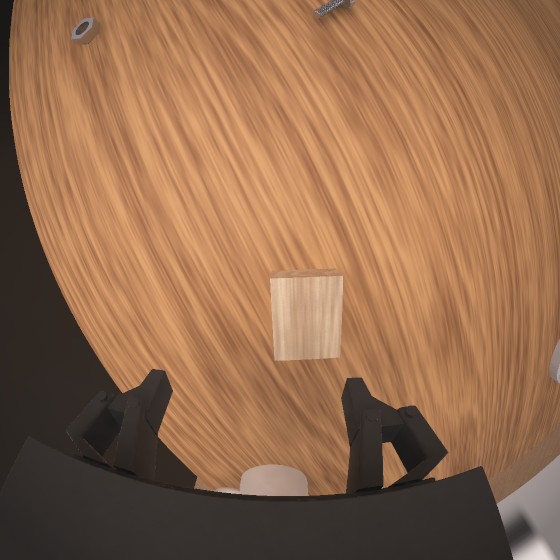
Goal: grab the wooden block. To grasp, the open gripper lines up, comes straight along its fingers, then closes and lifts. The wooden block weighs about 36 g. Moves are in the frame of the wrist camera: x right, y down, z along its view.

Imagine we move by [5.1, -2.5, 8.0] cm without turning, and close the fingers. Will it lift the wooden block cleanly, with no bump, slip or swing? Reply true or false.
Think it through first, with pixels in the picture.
Open fingertips: [285, 307] and [387, 307]
Their height above the table: 1.0 cm
Way in: a finger hits the wooden block at [284, 329].
Answer: false
